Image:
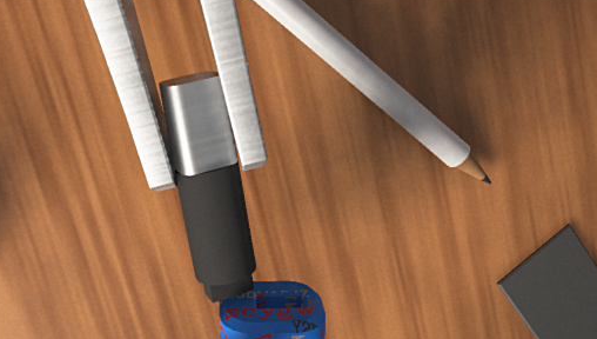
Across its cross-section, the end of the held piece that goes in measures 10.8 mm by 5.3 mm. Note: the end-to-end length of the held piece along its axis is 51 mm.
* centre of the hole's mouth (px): (280, 300)
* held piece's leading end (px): (229, 292)
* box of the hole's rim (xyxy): [254, 293, 306, 307]
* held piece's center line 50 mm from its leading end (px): (190, 83)
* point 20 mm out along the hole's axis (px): (280, 220)
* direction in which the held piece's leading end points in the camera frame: [0.18, 0.94, 0.28]
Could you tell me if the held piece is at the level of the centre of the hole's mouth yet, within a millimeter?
yes
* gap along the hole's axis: 1 mm
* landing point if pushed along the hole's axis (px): (229, 295)
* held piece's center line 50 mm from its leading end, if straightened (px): (225, 82)
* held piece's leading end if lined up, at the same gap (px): (280, 296)
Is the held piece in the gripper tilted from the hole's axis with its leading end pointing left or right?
right
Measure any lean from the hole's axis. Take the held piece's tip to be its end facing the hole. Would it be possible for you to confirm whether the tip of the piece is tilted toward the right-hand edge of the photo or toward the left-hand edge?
It is tilted toward the right-hand edge.
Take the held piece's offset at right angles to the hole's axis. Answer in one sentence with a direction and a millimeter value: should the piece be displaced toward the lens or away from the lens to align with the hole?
It should be displaced 2 mm toward the lens.
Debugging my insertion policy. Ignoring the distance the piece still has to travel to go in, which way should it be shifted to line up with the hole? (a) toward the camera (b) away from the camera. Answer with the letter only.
a
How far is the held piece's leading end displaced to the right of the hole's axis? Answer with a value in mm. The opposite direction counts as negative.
-12
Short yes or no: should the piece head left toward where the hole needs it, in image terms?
No
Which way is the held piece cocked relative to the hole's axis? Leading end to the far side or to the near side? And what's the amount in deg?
near side, 2°
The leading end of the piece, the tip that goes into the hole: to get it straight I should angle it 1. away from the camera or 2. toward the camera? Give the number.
1
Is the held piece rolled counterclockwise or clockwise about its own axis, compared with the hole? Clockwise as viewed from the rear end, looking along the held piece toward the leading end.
counterclockwise
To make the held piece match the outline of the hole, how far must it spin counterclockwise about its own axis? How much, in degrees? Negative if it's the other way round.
-19
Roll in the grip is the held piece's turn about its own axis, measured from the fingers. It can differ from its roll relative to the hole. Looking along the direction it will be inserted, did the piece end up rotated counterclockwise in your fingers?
Yes
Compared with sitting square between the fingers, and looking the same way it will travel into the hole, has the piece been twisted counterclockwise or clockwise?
counterclockwise
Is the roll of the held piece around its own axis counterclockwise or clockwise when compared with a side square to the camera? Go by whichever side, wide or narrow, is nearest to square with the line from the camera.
counterclockwise
